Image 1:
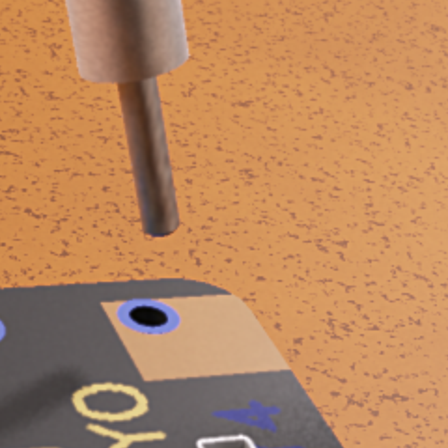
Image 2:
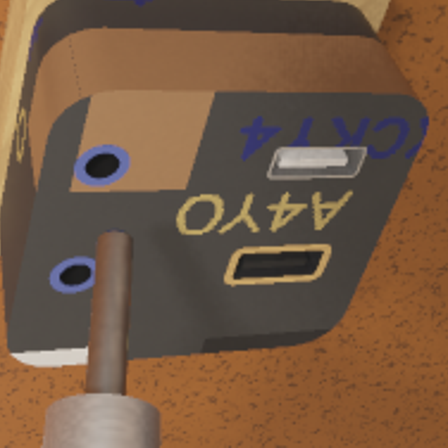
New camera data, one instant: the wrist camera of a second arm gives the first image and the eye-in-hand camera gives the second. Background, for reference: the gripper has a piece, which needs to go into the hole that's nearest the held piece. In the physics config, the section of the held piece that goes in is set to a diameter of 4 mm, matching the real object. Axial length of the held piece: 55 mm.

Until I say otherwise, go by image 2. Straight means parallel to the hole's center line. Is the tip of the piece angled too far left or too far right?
Too far right
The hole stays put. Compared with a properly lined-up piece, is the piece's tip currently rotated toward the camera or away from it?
The tip is rotated 10° toward the camera.
